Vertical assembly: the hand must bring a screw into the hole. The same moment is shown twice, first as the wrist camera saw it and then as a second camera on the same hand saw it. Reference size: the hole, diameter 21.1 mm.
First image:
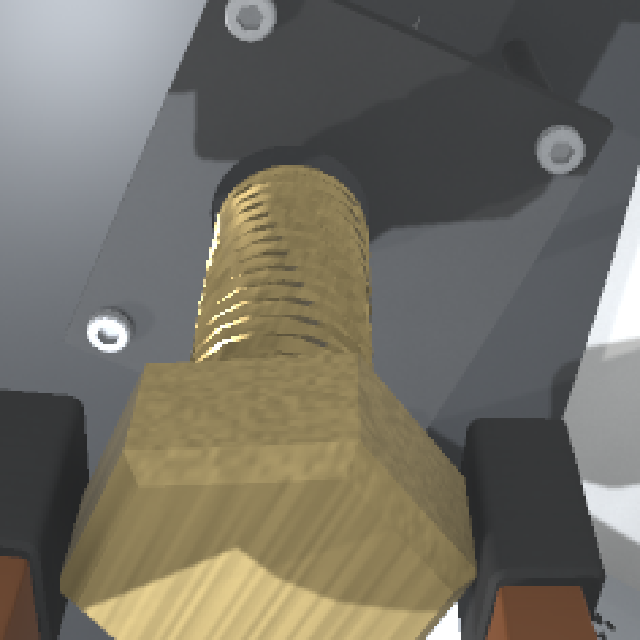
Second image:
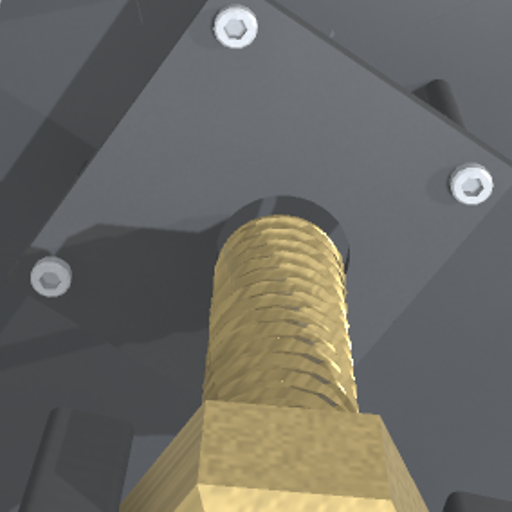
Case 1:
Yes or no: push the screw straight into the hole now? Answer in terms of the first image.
Yes. It's lined up and straight, so push it straight in.

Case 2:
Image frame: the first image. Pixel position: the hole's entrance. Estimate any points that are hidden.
(289, 217)

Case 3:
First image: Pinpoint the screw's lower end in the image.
(292, 229)

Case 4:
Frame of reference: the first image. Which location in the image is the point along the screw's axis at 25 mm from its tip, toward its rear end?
(283, 337)

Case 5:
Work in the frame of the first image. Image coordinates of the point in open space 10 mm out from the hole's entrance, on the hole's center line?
(287, 255)

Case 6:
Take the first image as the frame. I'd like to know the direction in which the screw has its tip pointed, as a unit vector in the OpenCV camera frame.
[0.08, -0.37, 0.92]

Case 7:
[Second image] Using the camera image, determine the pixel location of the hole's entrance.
(282, 255)

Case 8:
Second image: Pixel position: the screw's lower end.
(279, 268)

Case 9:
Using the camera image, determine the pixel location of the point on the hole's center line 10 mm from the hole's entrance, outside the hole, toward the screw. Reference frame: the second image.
(282, 292)

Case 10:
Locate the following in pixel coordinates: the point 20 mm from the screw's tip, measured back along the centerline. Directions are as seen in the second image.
(279, 349)

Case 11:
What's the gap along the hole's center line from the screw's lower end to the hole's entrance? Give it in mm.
4 mm

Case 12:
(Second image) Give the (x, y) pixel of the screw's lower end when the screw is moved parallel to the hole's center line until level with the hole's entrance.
(279, 256)

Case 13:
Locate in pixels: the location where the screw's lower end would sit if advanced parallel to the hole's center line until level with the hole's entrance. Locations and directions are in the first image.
(292, 216)
